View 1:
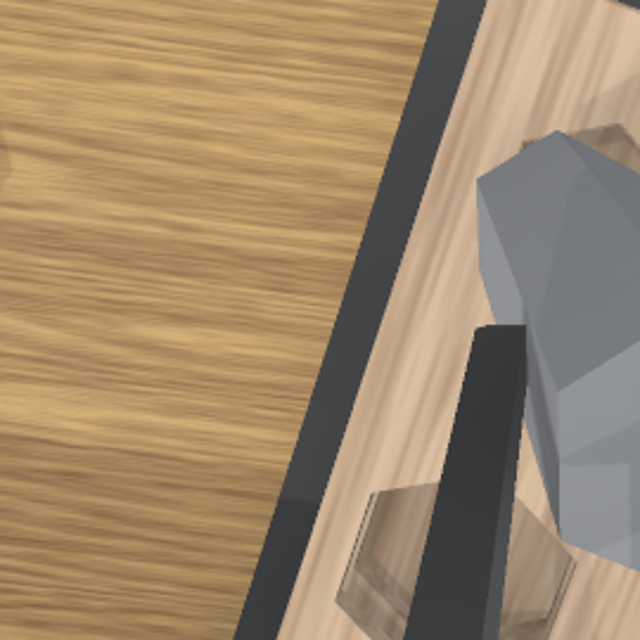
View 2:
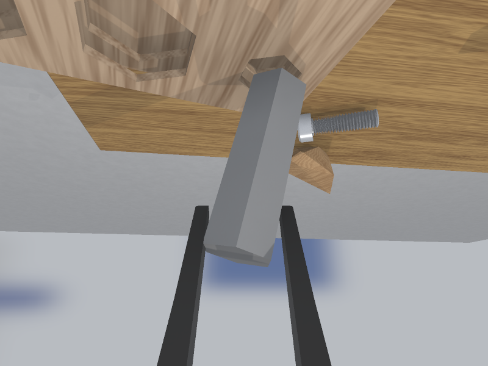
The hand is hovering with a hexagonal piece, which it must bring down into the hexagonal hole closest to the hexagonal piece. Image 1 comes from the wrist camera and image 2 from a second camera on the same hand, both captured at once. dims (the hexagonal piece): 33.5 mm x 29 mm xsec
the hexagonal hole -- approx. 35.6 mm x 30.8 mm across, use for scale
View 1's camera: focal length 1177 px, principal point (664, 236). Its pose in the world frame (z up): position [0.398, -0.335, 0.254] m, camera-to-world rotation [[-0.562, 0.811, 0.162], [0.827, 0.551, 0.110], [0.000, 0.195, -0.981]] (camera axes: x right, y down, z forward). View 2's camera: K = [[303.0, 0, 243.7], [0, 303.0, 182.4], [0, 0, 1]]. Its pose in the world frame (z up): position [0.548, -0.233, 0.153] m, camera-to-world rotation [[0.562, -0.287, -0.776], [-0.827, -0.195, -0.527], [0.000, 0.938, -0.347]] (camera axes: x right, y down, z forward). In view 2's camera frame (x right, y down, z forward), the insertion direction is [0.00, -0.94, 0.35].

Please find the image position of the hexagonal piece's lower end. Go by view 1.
(558, 220)
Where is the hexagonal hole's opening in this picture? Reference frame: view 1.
(587, 214)
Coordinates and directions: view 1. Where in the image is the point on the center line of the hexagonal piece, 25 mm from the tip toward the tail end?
(581, 260)
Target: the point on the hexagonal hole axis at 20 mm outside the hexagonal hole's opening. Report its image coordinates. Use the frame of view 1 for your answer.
(580, 235)
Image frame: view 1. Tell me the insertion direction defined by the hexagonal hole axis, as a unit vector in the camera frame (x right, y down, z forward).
[0.00, -0.20, 0.98]
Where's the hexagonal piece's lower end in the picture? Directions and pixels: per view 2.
(278, 90)
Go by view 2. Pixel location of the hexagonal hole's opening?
(269, 77)
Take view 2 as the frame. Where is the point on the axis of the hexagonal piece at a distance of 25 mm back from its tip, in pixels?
(269, 125)
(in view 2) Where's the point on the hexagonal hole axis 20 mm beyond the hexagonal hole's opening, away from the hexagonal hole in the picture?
(270, 107)
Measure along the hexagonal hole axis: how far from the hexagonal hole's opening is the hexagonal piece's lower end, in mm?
8 mm
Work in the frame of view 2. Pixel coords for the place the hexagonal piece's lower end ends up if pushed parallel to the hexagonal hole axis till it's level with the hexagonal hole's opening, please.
(277, 78)
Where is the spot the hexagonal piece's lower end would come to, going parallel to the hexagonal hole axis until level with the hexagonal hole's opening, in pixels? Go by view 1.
(562, 212)
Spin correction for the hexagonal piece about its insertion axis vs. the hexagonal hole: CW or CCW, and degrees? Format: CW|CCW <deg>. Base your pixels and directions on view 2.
CW 20
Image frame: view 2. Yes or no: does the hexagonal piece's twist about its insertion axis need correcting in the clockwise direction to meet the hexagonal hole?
Yes
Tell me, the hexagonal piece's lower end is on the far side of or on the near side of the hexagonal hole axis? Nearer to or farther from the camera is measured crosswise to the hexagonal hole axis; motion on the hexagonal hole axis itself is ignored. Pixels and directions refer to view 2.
far side
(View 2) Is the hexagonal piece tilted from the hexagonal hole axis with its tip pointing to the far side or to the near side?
far side
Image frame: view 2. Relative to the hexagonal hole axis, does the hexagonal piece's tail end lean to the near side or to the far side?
near side
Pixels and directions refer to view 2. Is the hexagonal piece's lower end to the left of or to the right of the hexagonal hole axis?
right
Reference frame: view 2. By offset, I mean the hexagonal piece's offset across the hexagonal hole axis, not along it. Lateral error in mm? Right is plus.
5 mm
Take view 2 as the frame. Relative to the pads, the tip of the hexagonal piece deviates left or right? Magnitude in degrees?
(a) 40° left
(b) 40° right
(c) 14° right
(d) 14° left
c
